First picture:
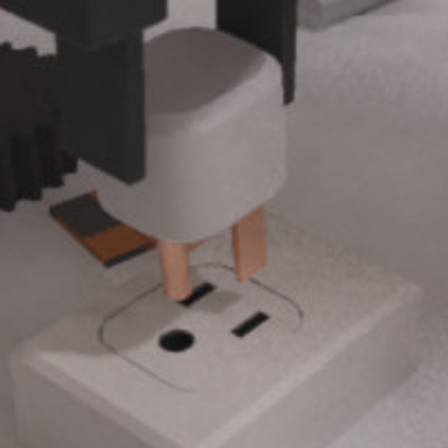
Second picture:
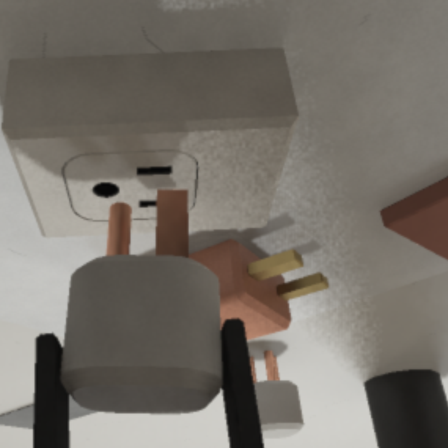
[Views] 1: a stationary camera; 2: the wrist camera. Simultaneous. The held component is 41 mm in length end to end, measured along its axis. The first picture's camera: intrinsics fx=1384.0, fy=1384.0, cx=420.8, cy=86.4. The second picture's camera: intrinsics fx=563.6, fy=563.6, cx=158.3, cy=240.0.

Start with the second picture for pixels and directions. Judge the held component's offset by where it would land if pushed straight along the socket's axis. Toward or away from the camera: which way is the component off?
Toward the camera

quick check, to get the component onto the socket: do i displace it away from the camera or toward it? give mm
away from the camera, 2.9 mm

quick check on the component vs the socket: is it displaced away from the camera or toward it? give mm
toward the camera, 2.9 mm

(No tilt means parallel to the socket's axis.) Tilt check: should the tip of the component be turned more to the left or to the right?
left

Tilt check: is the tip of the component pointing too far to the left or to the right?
right

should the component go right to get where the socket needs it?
no

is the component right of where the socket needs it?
yes
